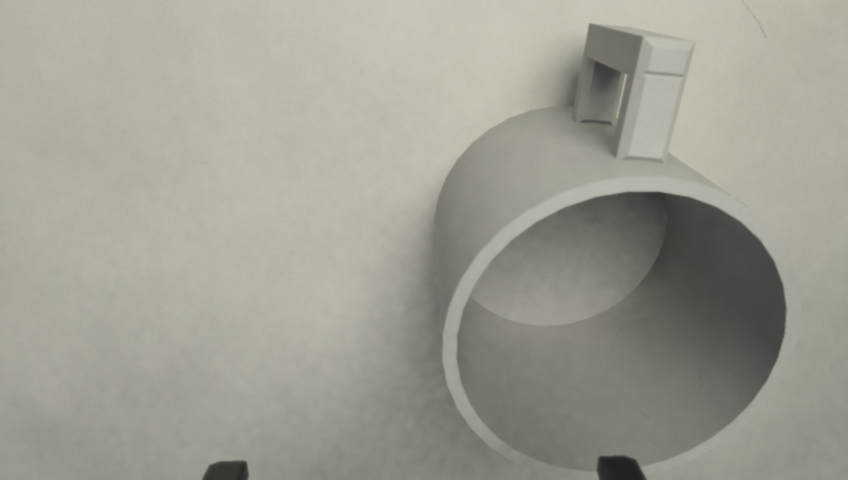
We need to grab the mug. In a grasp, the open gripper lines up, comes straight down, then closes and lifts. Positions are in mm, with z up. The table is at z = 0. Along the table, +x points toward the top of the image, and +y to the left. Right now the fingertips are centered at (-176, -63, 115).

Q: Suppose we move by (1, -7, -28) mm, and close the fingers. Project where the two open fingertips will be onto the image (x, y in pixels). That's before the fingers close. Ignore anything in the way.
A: (307, 377) and (594, 373)

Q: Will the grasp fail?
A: Yes.

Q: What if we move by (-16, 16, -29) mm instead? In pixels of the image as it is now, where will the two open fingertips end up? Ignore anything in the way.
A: (222, 432) and (496, 428)
